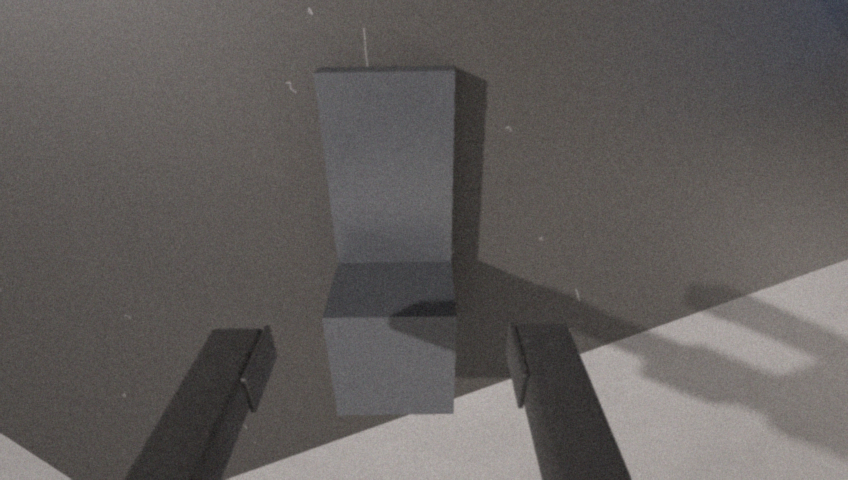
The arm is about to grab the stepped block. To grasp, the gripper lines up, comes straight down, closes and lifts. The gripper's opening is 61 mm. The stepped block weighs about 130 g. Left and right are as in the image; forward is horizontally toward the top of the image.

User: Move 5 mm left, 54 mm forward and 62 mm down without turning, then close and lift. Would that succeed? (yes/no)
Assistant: no

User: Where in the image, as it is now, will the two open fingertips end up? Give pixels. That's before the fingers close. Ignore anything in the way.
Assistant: [285, 78] and [476, 74]

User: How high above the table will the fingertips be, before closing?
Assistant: 18 mm

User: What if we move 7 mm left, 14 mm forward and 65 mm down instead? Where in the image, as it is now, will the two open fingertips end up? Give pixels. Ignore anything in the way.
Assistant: [297, 189] and [462, 186]

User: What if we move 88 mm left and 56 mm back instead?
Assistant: [29, 470] and [217, 467]

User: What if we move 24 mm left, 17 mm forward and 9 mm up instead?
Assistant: [144, 313] and [414, 308]

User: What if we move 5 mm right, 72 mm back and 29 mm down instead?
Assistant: [336, 425] and [490, 423]

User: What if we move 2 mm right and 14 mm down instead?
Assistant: [294, 305] and [505, 302]

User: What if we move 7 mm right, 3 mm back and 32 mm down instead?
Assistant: [324, 278] and [511, 275]

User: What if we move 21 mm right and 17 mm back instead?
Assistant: [357, 384] and [574, 380]

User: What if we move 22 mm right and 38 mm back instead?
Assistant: [368, 434] and [568, 431]
